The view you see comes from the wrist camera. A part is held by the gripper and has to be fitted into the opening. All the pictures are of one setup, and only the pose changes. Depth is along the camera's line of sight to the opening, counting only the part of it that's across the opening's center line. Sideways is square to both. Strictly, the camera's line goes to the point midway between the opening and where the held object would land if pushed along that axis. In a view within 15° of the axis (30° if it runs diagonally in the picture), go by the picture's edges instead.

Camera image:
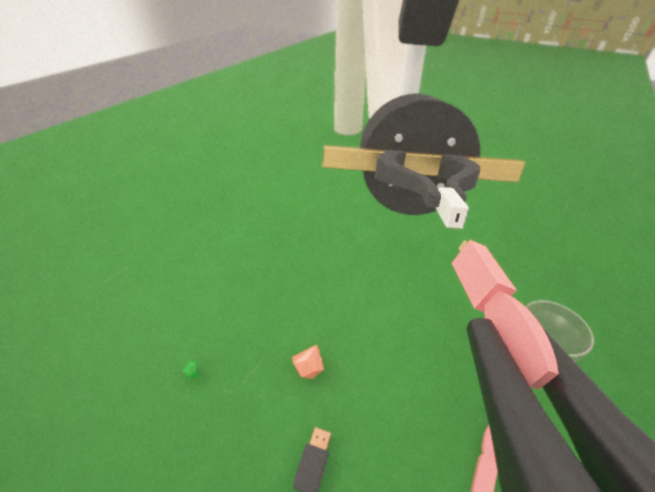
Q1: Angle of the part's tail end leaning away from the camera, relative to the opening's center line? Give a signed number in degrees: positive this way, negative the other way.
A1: 3

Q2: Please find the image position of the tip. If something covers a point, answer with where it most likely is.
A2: x=462, y=244

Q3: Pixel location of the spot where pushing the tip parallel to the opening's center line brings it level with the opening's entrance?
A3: x=448, y=221

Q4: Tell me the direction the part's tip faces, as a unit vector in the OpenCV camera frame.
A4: [0.04, -0.52, 0.85]

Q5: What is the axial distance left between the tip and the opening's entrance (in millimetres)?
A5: 21 mm

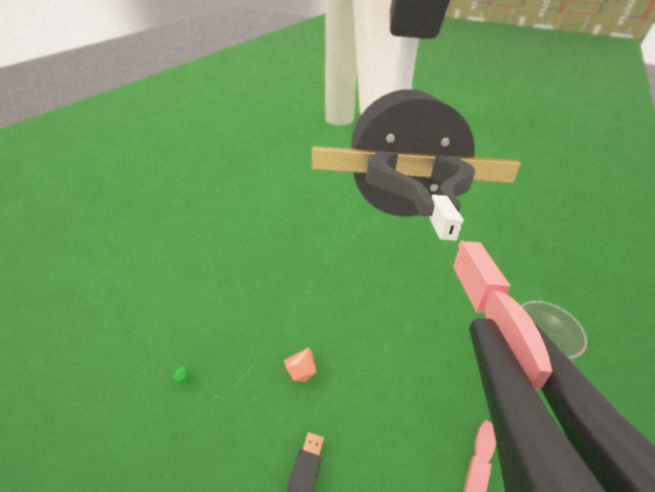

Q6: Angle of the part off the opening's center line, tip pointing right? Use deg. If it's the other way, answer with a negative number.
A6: 0

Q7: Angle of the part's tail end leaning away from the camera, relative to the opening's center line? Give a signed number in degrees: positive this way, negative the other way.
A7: 0

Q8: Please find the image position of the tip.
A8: x=460, y=244

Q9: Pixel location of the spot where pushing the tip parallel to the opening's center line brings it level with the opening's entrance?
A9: x=451, y=229

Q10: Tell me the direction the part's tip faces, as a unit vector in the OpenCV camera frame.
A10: [0.04, -0.52, 0.85]

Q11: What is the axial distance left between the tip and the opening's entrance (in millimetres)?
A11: 12 mm

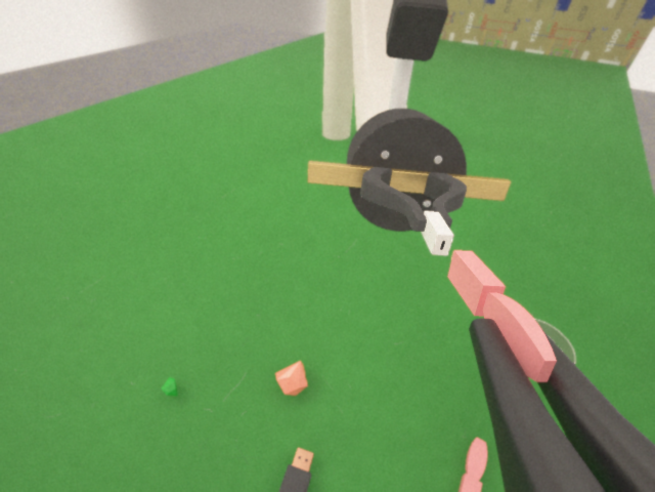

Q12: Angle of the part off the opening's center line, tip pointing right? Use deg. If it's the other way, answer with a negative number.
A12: -5

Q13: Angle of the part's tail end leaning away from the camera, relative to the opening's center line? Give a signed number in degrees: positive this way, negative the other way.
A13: -3

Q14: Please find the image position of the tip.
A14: x=452, y=255

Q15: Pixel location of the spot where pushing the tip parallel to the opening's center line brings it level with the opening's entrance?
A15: x=444, y=242

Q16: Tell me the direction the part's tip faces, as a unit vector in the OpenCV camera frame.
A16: [0.00, -0.41, 0.91]

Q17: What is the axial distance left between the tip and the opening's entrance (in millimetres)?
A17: 11 mm

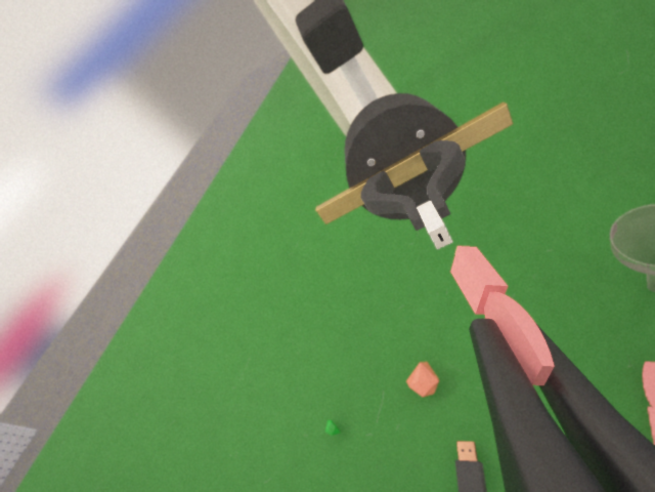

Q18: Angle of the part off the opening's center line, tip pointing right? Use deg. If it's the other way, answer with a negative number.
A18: -3

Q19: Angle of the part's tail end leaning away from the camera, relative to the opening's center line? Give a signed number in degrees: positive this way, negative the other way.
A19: -3

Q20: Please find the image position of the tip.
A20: x=456, y=250

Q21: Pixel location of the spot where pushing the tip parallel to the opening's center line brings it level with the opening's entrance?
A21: x=448, y=234

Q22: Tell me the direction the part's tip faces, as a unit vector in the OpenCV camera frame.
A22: [0.02, -0.46, 0.89]

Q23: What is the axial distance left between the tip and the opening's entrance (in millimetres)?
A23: 12 mm

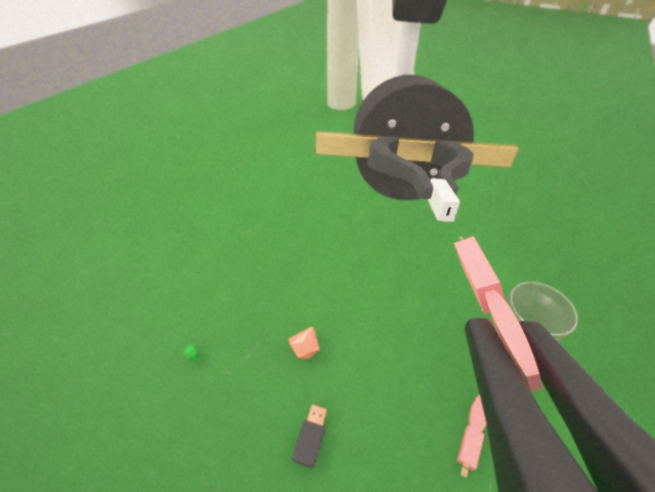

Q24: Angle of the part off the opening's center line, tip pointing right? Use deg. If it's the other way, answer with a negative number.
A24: 1

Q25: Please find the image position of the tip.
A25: x=461, y=240

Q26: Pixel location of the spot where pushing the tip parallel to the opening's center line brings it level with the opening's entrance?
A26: x=445, y=211

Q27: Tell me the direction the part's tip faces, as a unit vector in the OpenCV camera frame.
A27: [0.06, -0.56, 0.83]

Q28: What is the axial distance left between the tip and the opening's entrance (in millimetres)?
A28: 24 mm
